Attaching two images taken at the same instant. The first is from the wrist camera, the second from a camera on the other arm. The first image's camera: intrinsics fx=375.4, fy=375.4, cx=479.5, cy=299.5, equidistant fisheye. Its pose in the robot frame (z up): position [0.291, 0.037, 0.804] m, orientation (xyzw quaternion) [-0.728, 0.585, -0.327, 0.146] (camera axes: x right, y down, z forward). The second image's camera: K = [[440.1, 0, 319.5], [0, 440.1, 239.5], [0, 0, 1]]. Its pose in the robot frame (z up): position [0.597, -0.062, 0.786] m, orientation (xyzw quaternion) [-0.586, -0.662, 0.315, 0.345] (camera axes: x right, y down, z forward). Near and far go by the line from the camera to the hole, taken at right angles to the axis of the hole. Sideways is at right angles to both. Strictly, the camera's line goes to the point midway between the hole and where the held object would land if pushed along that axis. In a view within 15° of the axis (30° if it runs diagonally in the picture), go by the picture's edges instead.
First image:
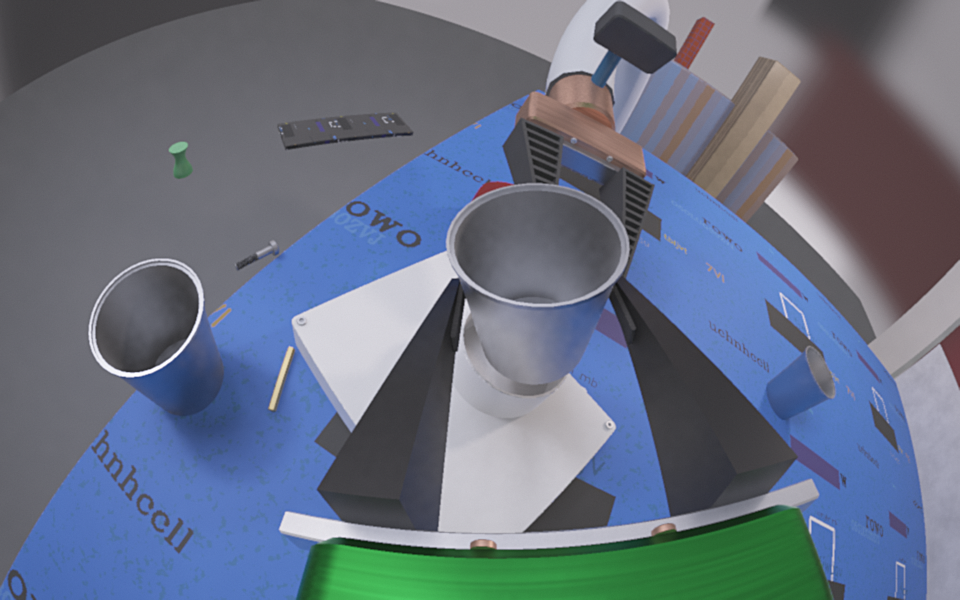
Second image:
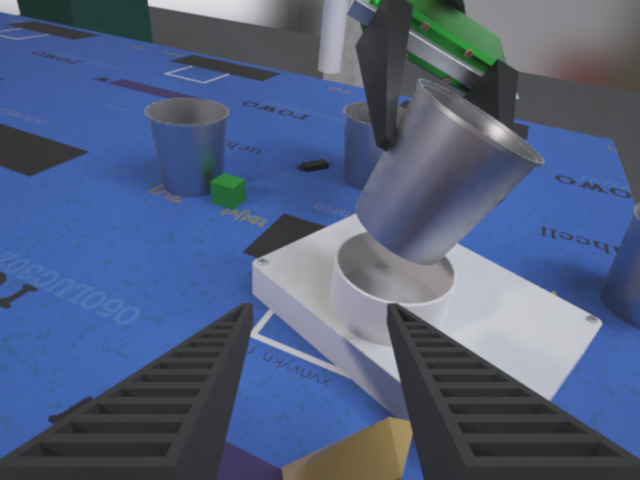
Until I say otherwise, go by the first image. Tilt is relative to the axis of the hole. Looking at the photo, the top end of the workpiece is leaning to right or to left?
left
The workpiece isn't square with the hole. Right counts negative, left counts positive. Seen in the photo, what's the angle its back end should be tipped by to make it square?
-19°
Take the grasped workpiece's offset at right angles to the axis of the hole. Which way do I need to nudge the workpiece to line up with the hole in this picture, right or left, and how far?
Left, 4.4 mm
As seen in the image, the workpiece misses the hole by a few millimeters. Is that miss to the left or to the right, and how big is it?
To the right, 4.4 mm
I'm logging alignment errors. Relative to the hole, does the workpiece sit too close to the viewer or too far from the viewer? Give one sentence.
It sits too close to the viewer.
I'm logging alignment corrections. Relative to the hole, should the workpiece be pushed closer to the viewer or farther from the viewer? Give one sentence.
It should be pushed farther from the viewer.
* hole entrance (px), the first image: (518, 343)
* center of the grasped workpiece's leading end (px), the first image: (533, 337)
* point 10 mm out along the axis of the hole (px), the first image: (525, 333)
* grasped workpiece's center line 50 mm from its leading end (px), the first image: (537, 267)
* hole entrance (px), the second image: (395, 263)
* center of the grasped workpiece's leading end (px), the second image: (398, 229)
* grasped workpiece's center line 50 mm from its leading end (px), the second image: (457, 151)
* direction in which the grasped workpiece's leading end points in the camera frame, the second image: [-0.47, 0.73, 0.50]
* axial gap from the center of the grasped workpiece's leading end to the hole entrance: 17.2 mm
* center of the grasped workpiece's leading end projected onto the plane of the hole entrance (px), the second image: (392, 256)
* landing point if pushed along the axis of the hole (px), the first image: (520, 353)
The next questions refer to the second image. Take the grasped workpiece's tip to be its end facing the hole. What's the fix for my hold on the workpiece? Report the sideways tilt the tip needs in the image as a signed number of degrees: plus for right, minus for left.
22°
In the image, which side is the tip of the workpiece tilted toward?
Left
